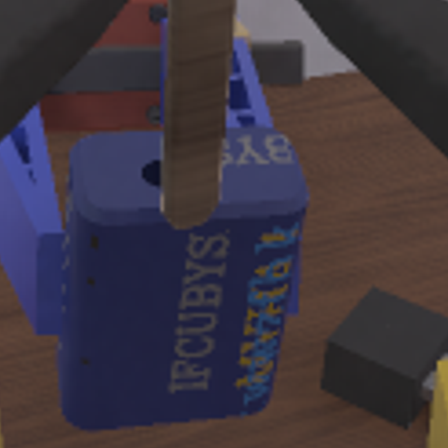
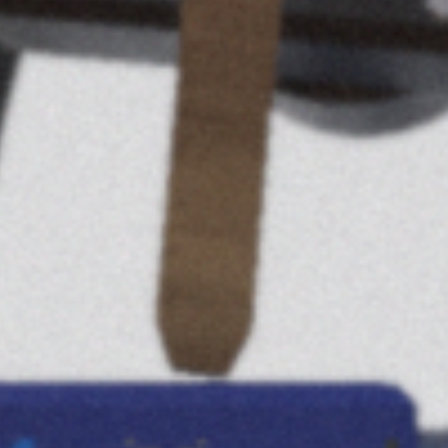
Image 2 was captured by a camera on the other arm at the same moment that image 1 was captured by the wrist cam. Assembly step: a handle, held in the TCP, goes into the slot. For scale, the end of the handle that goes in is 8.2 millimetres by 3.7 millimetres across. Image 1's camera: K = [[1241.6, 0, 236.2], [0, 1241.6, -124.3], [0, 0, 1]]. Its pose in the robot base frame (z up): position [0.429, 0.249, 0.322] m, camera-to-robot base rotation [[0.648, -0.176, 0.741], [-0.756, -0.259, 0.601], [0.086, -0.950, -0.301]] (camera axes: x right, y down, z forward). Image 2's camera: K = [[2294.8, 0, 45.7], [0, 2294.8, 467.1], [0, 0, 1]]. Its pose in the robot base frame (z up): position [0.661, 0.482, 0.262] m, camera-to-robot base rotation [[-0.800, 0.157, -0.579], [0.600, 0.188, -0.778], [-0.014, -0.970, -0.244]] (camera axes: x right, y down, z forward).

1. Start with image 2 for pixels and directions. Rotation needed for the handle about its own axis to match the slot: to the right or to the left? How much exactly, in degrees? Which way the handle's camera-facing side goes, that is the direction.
left, 10°
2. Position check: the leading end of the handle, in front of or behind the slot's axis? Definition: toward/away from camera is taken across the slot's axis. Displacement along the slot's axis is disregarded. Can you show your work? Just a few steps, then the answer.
Image 2: leading end at (199, 373), slot at (210, 382)
Image 1: leading end at (189, 220), slot at (176, 172)
Let g be the gap along the axis, d the offset away from image 2's camera, and s the offset to the right in image 2
s ≈ -0.9 mm
In image 2 it looks 0.7 mm out along the axis: 1.0 g + 0.01 d = 0.7
In image 1 it looks -6.1 mm out along the axis: 0.74 g - 0.66 d - 0.11 s = -6.1
Solving: g = 0.6 mm, d = 10.1 mm
Answer: behind
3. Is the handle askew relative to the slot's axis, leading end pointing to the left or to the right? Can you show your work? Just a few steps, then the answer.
Leading end at (199, 373)
20 mm back along its center line: (220, 135)
If it were straight, that would be at (200, 123)
The difference has a component of 20.3 px to the right
At about 12.39 px/mm, that's 20.3 / 12.39 = 1.6 mm
Its back end leans asin(1.6 / 20) = 5° that way, so its leading end points to the left
Answer: left
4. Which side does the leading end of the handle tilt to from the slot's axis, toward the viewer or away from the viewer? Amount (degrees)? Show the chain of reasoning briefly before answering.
If it were straight, the handle would be seen about 89° from end-on
It's seen about 102° from end-on
Its back end leans 102 - 89 = 13° away from the viewer, so its leading end points toward the viewer
Answer: toward, 13°
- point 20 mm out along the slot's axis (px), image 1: (189, 62)
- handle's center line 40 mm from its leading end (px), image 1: (200, 30)
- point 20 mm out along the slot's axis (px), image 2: (211, 117)
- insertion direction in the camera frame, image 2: [0.00, 1.00, 0.05]
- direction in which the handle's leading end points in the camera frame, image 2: [-0.10, 0.98, -0.17]
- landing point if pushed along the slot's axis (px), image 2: (199, 380)
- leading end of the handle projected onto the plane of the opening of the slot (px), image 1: (188, 223)
